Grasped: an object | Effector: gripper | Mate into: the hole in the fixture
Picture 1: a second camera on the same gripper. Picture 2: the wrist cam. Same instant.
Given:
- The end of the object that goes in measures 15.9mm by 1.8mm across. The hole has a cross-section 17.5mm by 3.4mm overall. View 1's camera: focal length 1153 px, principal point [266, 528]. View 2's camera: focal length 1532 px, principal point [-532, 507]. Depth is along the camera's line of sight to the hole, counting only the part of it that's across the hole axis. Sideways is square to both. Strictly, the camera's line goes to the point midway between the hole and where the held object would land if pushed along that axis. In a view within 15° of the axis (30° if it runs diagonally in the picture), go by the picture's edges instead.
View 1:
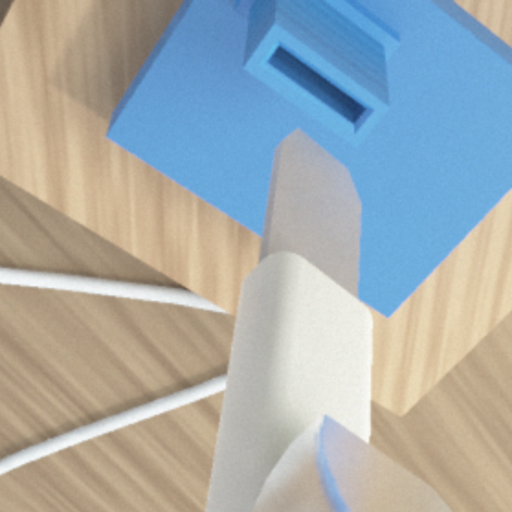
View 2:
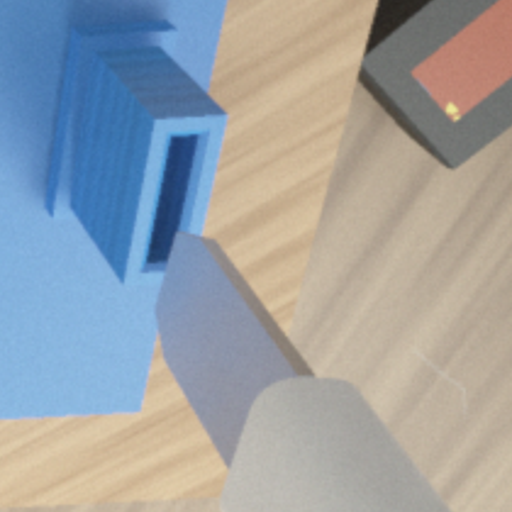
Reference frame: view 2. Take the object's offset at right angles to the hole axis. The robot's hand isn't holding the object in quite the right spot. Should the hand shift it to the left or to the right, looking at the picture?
It should shift it to the right.
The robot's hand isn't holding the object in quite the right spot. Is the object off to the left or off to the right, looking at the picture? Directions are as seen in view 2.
It's off to the left.
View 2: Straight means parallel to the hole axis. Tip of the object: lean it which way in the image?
Left
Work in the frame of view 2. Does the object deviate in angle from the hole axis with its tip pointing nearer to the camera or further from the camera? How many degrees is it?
Further, 3 deg
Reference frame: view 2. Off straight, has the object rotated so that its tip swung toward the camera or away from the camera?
Away from the camera
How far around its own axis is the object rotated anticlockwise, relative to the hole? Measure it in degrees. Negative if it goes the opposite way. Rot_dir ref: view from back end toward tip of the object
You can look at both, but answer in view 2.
-5
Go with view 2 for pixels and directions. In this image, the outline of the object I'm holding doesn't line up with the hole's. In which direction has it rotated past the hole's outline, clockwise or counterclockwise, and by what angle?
Clockwise, 5°.
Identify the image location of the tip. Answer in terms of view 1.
[321, 150]
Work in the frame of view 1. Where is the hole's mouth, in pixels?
[317, 88]
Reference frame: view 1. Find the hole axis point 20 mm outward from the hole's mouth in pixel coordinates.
[316, 146]
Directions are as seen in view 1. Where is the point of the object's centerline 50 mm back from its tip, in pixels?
[303, 348]
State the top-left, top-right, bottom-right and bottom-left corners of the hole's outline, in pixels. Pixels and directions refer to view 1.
[278, 47], [366, 110], [353, 127], [266, 64]
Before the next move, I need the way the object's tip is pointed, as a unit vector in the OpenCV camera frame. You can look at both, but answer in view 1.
[0.08, -0.73, 0.68]
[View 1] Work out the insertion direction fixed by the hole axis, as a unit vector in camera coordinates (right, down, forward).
[0.03, -0.70, 0.71]
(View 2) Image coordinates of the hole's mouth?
[174, 203]
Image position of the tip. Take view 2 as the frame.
[169, 270]
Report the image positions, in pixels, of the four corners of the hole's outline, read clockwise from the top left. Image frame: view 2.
[173, 138], [201, 136], [174, 264], [147, 266]
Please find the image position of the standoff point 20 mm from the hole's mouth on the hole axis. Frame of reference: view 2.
[234, 277]
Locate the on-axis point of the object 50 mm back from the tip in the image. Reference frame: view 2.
[323, 505]
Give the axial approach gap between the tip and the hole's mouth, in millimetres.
11.0 mm
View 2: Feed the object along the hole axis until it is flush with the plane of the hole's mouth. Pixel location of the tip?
[139, 231]
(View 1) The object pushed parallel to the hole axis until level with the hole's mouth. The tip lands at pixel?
[321, 118]
